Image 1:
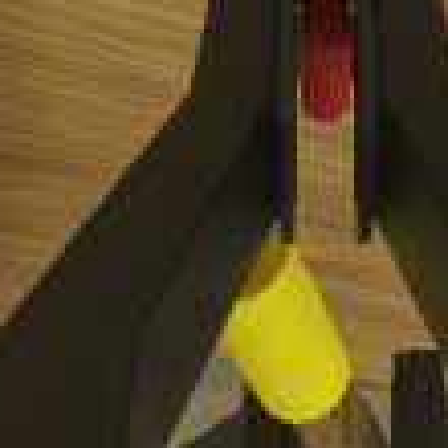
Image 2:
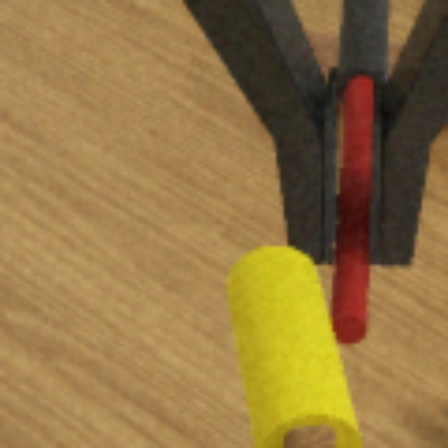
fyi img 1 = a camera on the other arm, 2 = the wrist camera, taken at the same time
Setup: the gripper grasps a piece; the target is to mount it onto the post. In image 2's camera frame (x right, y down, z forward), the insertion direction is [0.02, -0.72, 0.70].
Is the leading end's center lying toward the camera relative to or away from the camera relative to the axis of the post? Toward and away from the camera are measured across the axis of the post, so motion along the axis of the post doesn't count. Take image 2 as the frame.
toward
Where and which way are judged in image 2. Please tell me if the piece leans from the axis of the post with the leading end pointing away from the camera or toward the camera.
away
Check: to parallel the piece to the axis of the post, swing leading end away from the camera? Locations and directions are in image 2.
no
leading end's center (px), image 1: (233, 248)
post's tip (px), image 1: (325, 100)
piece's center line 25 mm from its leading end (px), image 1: (286, 344)
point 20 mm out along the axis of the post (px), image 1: (325, 185)
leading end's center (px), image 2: (272, 283)
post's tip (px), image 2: (348, 330)
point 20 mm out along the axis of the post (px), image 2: (342, 427)
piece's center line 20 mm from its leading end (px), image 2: (293, 379)
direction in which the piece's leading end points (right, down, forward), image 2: [-0.19, -0.68, 0.71]
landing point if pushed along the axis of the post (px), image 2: (276, 250)
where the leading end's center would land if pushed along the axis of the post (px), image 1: (229, 218)
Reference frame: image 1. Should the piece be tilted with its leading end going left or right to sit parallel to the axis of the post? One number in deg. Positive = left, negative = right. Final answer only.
-12
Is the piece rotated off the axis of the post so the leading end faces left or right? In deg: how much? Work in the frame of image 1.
12° left
